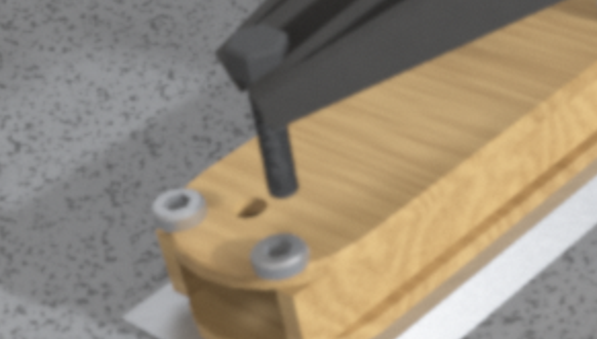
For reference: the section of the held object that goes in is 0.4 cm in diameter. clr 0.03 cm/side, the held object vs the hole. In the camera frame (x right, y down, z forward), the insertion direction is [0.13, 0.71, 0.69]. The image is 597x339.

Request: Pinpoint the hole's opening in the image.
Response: (249, 207)
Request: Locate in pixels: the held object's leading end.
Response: (283, 189)
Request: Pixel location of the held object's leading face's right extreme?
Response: (299, 186)
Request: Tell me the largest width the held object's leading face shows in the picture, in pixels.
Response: 33 px
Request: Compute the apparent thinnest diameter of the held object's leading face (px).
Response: 20 px
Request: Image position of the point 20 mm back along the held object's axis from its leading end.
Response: (255, 44)
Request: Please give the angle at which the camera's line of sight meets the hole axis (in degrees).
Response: 57°
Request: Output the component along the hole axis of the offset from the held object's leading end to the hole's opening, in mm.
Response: 3.9 mm
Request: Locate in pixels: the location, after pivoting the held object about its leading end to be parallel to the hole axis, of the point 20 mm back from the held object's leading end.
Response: (250, 38)
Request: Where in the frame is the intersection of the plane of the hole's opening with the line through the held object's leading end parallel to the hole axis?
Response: (289, 216)
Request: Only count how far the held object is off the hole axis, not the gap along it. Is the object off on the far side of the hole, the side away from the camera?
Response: No
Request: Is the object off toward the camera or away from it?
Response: toward
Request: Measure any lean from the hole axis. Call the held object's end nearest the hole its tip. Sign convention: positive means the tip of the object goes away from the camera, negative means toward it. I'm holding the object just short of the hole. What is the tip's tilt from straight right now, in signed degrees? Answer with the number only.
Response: 4
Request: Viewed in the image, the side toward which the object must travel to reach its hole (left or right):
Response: Left
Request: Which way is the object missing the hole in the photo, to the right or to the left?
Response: It's missing it to the right.
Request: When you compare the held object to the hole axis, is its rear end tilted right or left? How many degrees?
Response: right, 1°
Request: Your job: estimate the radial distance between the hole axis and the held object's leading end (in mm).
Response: 5.9 mm
